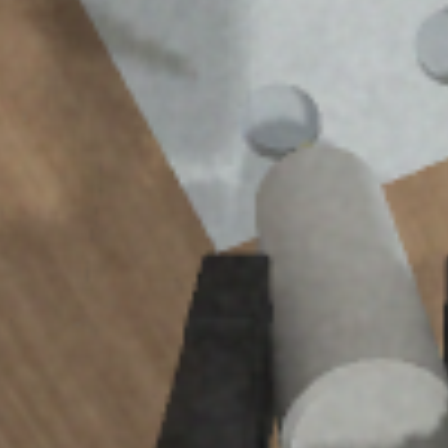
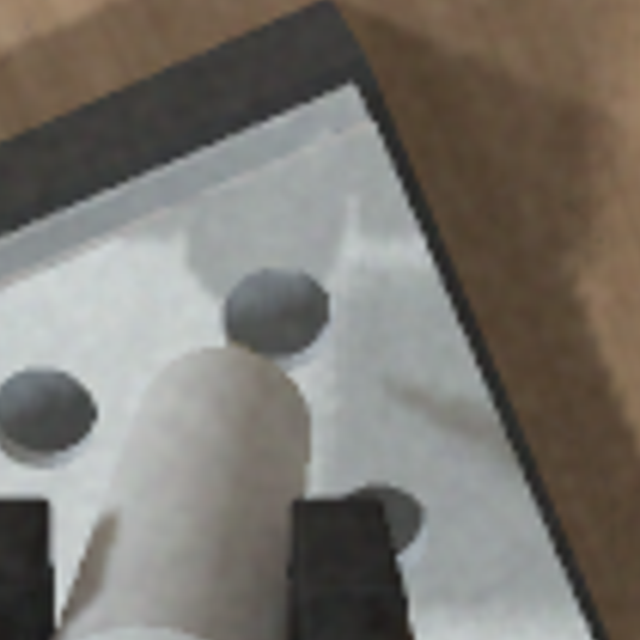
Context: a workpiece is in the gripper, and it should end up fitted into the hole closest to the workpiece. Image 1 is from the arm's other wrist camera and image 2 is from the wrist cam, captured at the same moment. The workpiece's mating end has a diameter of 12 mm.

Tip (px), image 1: (306, 148)
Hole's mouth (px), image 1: (279, 122)
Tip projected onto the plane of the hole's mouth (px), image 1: (309, 122)
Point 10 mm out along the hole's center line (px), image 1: (275, 144)
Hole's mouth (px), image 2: (277, 320)
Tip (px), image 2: (241, 354)
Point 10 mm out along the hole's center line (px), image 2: (283, 349)
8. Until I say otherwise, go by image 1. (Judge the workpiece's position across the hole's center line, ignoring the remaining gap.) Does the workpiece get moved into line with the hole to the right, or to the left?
left
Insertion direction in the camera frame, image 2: [0.00, -0.32, 0.95]
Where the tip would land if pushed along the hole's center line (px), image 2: (237, 319)
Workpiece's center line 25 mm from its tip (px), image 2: (220, 443)
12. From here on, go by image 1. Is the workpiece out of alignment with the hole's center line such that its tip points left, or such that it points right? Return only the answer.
Left
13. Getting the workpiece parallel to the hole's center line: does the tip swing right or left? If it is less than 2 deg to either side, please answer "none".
Right
